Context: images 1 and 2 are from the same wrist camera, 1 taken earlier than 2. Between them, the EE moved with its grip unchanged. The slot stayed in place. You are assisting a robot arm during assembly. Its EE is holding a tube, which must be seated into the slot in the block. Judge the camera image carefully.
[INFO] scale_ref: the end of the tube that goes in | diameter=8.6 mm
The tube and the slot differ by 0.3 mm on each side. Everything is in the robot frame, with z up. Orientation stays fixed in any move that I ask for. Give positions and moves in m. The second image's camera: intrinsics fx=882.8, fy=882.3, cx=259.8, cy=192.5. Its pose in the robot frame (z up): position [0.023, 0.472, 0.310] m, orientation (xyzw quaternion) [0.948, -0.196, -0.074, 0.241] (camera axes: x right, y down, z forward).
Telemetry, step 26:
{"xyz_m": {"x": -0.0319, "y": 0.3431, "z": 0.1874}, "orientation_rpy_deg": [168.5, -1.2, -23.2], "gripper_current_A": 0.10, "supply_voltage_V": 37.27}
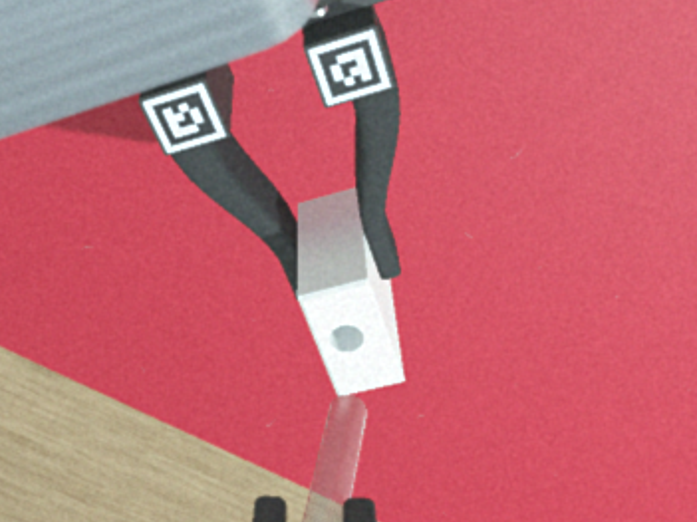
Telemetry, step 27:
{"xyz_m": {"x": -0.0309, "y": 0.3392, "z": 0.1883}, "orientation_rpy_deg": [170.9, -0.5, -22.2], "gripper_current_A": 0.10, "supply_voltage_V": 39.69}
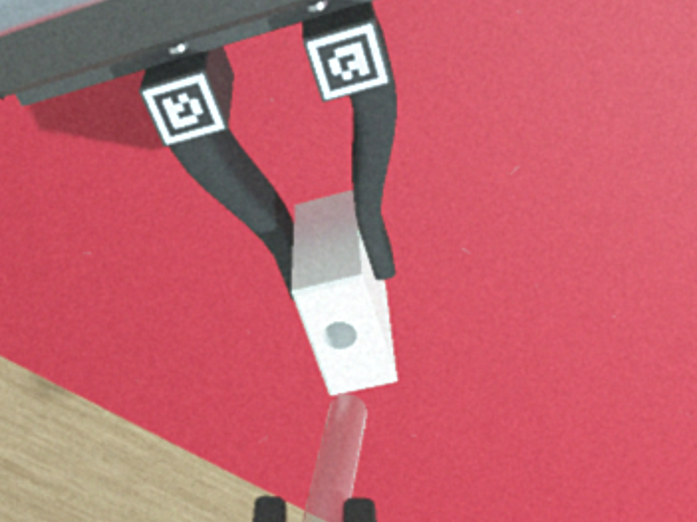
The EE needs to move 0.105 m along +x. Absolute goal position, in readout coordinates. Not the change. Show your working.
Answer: Now at {"x": -0.0309, "y": 0.3392, "z": 0.1883}
Move by {"x": 0.1050, "y": 0.0000, "z": 0.0000}
x: -0.0309 + 0.1050 = 0.0741
y: 0.3392 + 0.0000 = 0.3392
z: 0.1883 + 0.0000 = 0.1883
=> {"x": 0.0741, "y": 0.3392, "z": 0.1883}
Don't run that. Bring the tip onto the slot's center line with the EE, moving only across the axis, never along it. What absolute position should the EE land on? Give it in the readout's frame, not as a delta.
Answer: {"x": -0.0322, "y": 0.3400, "z": 0.1883}
